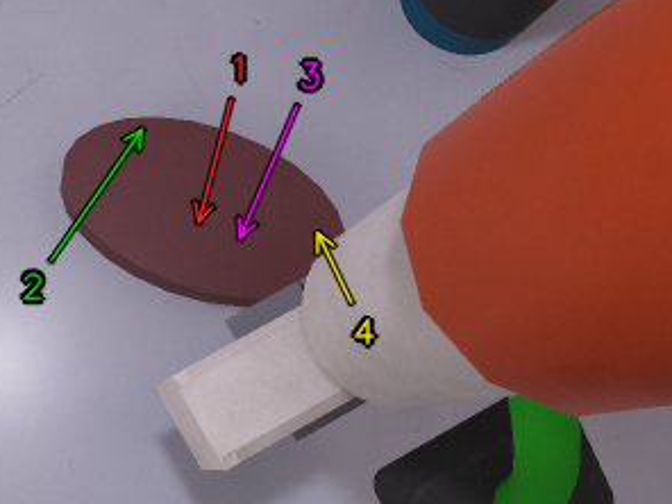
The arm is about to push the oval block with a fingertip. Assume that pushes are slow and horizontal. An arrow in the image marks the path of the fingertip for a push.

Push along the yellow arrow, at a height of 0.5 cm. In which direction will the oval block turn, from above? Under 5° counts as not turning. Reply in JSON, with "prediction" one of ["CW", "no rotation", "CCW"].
{"prediction": "CCW"}

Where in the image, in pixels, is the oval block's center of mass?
(198, 211)

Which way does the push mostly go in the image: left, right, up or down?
up

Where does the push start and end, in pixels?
From (351, 303) to (317, 233)
